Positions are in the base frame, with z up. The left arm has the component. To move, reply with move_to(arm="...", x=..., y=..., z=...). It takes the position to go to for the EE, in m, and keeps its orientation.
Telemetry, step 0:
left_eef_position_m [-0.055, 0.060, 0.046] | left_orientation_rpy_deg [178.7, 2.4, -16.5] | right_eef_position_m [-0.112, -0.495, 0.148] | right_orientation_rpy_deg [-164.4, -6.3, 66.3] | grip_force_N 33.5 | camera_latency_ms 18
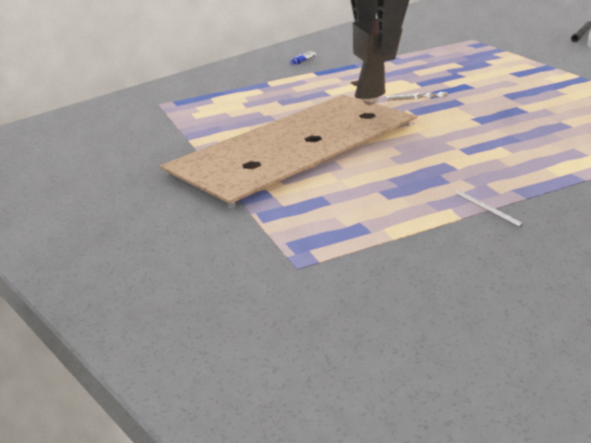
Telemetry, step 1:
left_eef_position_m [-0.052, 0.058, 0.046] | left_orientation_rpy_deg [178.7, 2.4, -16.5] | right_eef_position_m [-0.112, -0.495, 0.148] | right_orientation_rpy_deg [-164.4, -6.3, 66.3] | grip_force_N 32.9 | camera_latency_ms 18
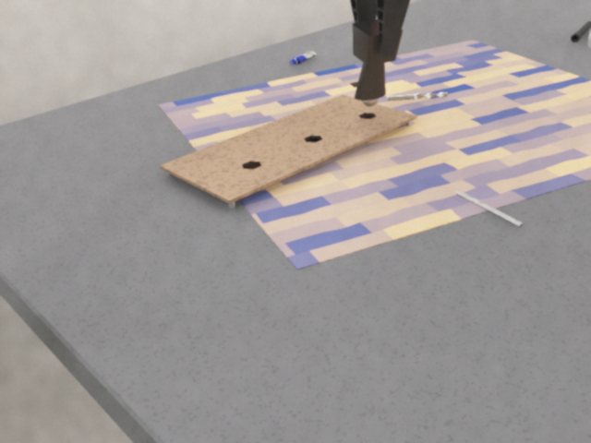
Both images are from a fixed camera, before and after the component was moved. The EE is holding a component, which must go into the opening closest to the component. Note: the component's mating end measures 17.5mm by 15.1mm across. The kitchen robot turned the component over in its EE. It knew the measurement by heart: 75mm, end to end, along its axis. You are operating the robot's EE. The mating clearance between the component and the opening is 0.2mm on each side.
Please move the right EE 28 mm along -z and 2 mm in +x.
move_to(arm="right", x=-0.110, y=-0.495, z=0.120)

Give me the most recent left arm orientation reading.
[178.7, 2.4, -16.5]
